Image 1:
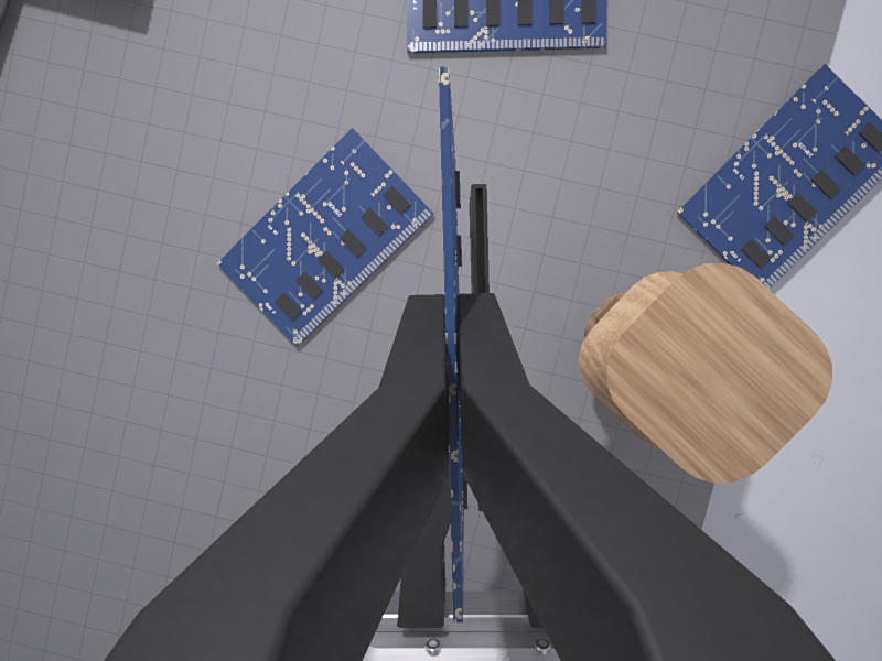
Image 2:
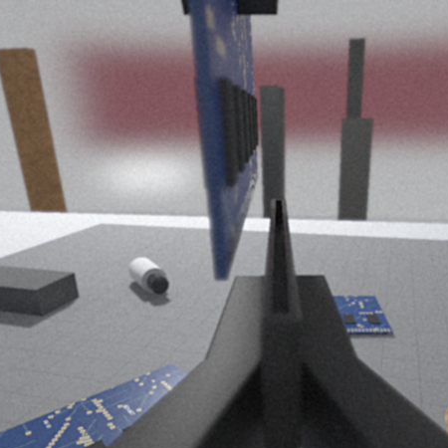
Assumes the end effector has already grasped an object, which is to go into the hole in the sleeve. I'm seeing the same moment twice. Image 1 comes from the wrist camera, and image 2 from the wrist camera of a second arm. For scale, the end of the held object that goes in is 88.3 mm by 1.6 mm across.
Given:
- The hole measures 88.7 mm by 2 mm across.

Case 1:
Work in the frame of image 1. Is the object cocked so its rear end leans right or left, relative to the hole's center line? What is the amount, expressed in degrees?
Left, 1°

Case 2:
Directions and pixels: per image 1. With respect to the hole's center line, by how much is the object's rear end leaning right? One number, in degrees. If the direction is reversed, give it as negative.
-1

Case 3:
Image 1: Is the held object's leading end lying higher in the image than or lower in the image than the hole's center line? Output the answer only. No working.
Higher

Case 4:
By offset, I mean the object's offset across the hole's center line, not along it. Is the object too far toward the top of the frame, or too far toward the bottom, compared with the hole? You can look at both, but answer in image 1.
Too far toward the top

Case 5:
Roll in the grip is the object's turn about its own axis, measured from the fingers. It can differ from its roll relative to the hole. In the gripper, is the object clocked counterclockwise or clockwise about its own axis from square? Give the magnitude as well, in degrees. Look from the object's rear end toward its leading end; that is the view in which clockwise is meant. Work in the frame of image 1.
0°

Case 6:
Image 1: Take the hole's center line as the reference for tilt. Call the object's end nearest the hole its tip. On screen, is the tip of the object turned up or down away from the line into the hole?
up

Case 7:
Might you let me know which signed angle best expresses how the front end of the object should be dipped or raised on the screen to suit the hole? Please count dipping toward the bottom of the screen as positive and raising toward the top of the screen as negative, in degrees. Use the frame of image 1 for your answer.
+3°
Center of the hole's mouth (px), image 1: [482, 349]
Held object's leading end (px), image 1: [457, 332]
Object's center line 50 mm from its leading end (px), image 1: [451, 352]
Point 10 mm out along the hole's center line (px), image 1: [484, 351]
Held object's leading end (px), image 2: [246, 206]
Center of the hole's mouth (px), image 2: [279, 229]
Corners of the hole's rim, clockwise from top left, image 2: [275, 200], [282, 200], [289, 307], [271, 307]
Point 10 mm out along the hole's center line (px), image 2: [278, 179]
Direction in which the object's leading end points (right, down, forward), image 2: [0.03, 0.92, 0.39]
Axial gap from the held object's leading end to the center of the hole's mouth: 4.0 mm
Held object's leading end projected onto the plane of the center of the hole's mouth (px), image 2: [246, 225]
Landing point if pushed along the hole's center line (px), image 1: [457, 331]

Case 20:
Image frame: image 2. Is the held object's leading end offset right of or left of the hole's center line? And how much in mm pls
Left, 6.8 mm
